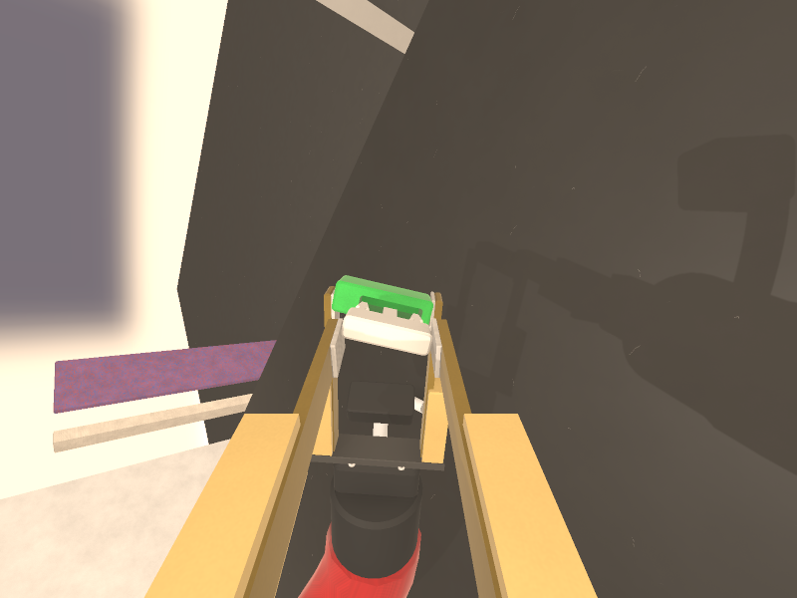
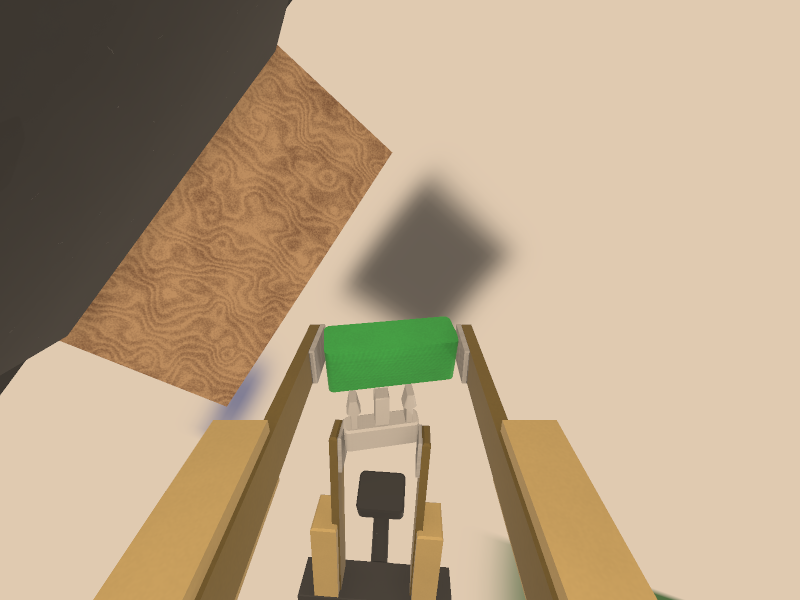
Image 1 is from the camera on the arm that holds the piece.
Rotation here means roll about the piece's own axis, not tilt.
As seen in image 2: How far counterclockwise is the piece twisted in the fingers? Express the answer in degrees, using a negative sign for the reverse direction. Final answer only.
13
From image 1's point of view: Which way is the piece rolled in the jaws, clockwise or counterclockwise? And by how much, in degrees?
clockwise, 13°
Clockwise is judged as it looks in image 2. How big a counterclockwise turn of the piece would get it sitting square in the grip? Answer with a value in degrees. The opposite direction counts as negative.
-13
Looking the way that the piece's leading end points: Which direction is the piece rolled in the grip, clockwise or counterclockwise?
clockwise
